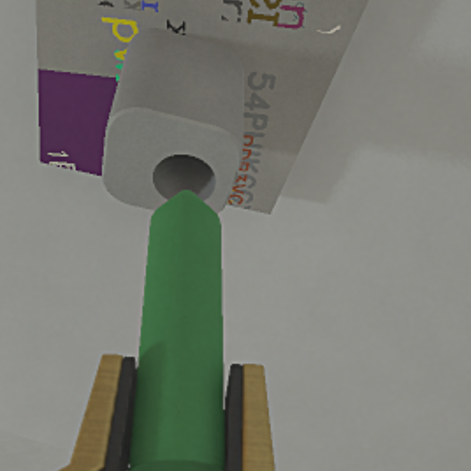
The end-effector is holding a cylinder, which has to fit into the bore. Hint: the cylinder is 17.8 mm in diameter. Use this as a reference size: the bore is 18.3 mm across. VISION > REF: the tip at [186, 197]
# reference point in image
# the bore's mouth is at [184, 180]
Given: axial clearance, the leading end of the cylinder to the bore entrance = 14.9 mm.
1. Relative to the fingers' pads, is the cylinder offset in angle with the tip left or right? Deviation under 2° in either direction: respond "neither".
Left

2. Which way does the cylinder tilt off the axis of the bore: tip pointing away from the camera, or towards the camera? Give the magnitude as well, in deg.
Away, 1°

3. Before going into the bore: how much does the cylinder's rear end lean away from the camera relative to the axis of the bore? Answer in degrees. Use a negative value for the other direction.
-1

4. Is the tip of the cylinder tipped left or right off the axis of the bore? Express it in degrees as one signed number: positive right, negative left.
-3

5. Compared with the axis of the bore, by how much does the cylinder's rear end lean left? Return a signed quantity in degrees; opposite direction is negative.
-3

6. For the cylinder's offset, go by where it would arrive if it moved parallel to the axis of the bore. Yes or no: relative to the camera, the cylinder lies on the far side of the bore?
No

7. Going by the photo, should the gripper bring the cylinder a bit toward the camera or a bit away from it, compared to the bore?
A bit away from the camera, 7.4 mm.

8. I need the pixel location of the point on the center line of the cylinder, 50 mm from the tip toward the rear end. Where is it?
[181, 361]

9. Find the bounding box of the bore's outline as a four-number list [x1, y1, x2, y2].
[152, 154, 215, 204]

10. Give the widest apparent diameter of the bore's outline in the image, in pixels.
64 px

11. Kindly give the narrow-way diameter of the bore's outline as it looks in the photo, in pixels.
50 px

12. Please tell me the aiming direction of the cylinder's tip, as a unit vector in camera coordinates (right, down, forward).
[-0.02, -0.83, 0.56]

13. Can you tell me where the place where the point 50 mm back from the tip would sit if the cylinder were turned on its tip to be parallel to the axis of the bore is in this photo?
[168, 361]

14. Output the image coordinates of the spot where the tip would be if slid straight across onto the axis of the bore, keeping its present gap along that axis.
[180, 217]

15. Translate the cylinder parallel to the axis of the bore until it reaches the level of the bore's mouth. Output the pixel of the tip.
[190, 160]
